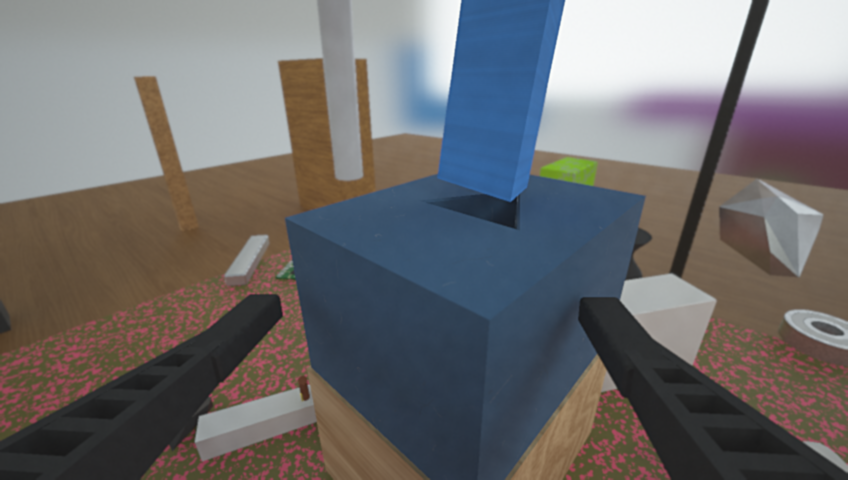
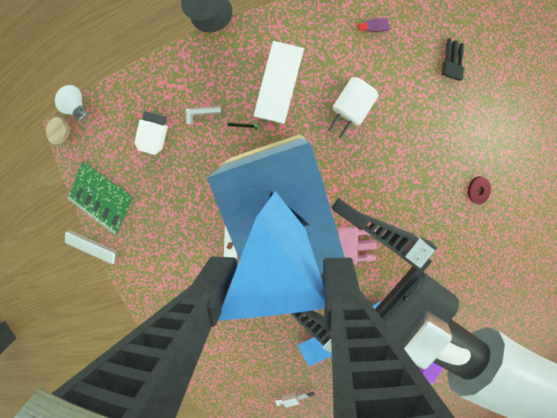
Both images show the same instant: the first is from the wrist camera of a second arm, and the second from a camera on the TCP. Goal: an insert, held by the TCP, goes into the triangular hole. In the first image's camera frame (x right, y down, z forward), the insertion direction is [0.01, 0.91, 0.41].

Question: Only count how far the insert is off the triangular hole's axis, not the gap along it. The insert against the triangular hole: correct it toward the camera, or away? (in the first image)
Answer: toward the camera

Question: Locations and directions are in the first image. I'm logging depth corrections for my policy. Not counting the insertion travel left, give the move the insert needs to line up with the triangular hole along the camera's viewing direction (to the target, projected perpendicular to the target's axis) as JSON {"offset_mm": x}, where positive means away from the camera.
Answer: {"offset_mm": -2.0}
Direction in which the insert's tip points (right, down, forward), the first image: [-0.12, 0.94, 0.31]
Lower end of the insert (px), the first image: (490, 188)
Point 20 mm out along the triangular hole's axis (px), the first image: (489, 138)
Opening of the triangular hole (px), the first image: (485, 205)
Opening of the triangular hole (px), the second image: (280, 219)
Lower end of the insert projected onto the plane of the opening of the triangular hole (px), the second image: (279, 216)
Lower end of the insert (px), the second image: (279, 218)
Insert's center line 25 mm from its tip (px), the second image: (278, 224)
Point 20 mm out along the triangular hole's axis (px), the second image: (280, 229)
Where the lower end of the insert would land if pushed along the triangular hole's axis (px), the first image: (489, 203)

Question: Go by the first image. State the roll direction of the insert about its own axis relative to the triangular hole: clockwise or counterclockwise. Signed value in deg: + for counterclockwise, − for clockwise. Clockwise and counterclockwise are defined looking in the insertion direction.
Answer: -10.0
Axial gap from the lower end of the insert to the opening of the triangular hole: 4.8 mm

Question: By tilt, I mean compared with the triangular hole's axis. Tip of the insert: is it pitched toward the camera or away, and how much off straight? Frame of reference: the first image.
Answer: Toward, 7.1°

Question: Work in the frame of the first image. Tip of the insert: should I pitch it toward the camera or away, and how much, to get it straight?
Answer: Away, 7.1°
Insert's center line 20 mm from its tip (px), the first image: (502, 119)

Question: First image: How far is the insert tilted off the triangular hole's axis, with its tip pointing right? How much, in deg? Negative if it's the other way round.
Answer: -6.2

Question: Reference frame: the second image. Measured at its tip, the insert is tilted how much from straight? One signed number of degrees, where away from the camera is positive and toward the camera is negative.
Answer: +9.3°
